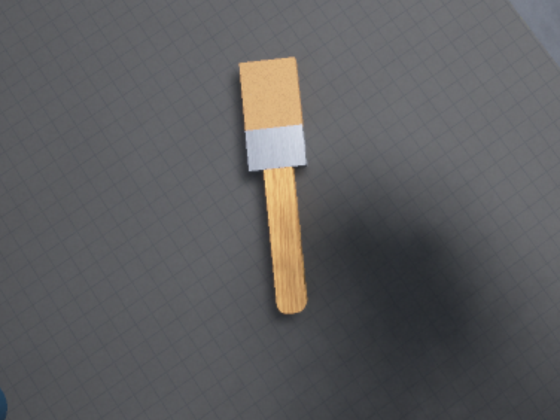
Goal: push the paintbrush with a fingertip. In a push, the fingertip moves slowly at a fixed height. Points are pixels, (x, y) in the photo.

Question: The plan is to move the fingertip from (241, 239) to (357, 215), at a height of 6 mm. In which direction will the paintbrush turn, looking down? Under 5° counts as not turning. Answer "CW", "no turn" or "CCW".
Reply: CCW
